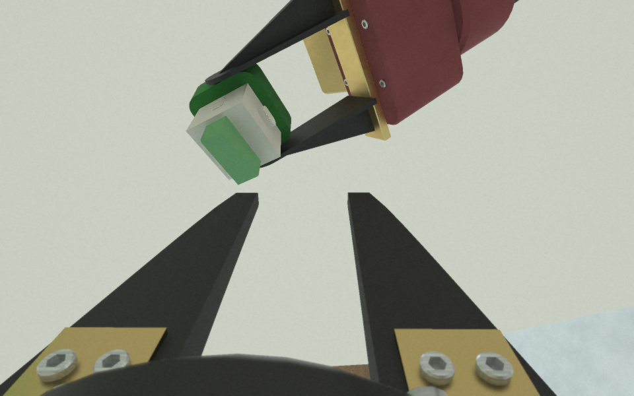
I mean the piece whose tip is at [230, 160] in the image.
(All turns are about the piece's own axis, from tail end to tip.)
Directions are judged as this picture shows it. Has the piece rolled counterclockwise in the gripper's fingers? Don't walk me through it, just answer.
yes
